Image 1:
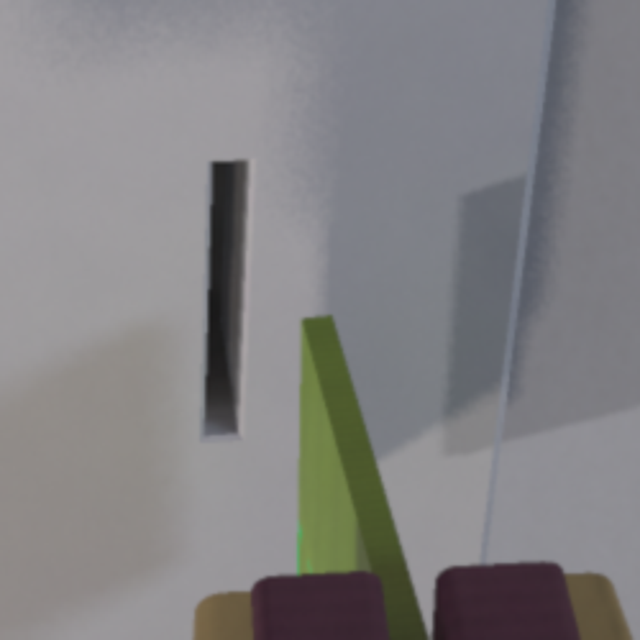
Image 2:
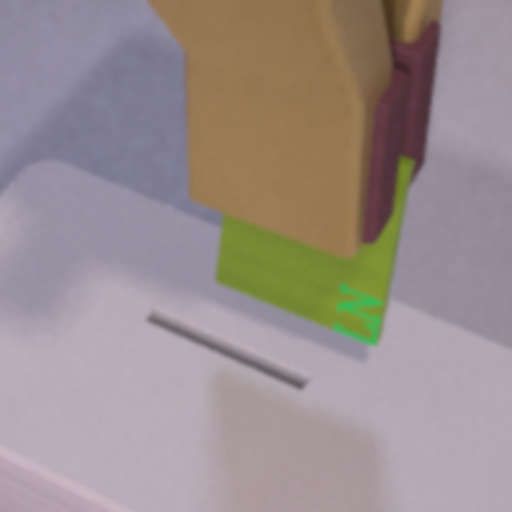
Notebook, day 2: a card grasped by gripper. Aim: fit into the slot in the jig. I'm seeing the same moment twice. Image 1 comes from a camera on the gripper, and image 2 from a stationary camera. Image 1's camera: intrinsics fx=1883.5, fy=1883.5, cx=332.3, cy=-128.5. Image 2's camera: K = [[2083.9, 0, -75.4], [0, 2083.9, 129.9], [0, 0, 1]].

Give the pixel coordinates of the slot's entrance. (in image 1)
[226, 306]
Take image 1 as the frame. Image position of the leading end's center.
[313, 449]
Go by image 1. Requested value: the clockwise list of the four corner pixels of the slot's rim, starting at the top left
[212, 164], [250, 162], [239, 436], [204, 439]
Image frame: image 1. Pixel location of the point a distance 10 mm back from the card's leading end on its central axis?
[342, 560]
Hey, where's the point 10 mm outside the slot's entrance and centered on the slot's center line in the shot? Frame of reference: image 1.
[243, 406]
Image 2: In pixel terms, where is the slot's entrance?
[226, 347]
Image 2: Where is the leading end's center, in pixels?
[296, 310]
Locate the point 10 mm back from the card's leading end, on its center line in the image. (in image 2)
[304, 257]
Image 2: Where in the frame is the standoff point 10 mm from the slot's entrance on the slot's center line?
[231, 297]
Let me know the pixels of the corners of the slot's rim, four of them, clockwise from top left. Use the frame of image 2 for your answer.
[154, 307], [310, 376], [301, 388], [145, 318]
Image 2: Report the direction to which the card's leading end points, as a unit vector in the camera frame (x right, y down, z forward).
[0.01, 0.77, 0.64]
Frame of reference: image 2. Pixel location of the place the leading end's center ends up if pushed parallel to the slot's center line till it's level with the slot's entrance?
[292, 343]
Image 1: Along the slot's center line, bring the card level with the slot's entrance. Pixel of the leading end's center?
[299, 382]
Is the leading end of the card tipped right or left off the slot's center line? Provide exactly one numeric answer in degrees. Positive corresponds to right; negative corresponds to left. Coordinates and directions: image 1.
-2.1
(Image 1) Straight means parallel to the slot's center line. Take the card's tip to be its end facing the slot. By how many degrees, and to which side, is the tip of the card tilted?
2.1° to the left
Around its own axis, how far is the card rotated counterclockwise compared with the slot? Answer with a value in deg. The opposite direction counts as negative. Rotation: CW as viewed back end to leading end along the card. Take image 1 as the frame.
1.9
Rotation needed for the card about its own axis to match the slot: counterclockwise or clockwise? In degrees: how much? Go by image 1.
clockwise, 1.9°
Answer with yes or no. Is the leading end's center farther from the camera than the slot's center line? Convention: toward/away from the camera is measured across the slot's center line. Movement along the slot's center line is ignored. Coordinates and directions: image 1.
yes
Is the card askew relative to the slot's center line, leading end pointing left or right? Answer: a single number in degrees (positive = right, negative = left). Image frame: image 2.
-1.0
